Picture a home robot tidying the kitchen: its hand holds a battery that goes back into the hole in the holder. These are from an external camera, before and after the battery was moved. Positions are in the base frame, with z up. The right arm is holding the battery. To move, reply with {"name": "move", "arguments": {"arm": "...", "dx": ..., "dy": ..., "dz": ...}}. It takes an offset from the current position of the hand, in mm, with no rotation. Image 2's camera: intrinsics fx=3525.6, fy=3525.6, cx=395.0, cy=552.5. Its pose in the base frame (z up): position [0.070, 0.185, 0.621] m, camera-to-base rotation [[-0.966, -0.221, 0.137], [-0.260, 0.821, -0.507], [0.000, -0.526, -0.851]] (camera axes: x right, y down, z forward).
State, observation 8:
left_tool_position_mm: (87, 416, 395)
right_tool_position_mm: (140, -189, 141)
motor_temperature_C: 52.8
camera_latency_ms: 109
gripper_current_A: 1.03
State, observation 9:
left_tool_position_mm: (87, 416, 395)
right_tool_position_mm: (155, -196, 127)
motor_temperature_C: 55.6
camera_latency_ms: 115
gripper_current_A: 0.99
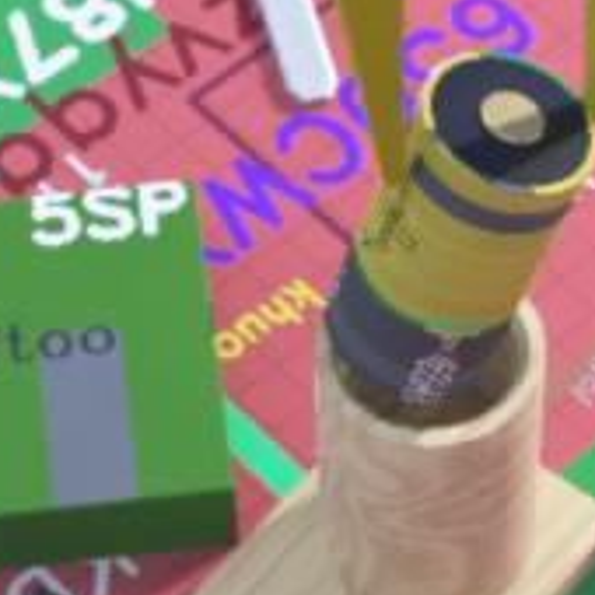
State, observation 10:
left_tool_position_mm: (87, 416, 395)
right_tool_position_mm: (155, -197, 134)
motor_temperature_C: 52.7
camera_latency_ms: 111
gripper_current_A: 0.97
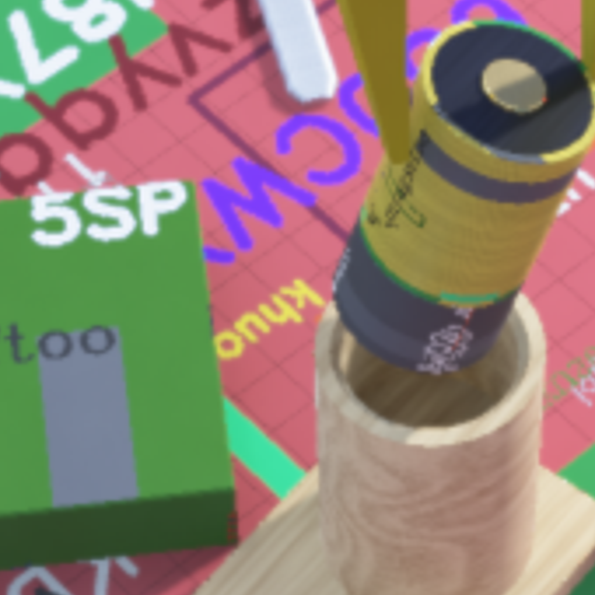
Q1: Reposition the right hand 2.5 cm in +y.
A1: {"name": "move", "arguments": {"arm": "right", "dx": 0, "dy": 25, "dz": 0}}
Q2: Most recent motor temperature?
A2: 52.7 C
